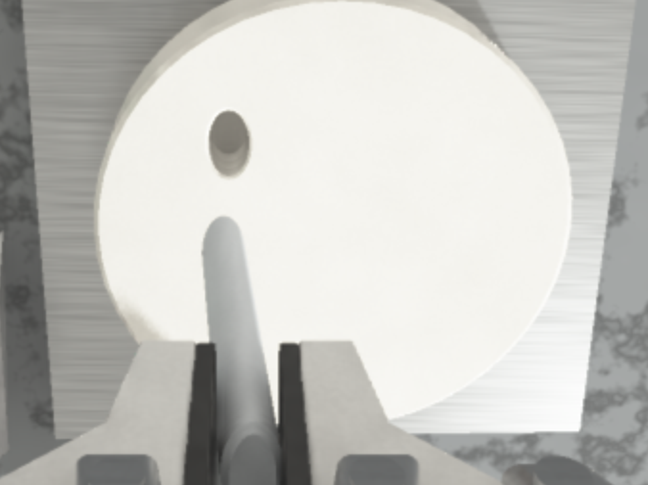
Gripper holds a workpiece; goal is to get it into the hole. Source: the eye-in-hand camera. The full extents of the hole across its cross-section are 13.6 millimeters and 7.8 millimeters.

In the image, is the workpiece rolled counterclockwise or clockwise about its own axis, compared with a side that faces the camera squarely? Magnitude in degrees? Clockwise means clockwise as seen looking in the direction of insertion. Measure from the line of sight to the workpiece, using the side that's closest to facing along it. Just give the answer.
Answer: Clockwise, 6.1°
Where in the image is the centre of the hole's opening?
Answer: (228, 144)
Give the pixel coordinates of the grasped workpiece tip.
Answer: (223, 250)
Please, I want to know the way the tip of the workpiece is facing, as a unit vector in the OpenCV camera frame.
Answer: [-0.09, -0.31, 0.95]
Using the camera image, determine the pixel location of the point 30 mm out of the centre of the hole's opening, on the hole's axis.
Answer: (229, 215)
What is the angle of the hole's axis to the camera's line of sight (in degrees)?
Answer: 21.9°
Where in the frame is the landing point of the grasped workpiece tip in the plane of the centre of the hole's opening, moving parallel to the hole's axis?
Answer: (223, 147)
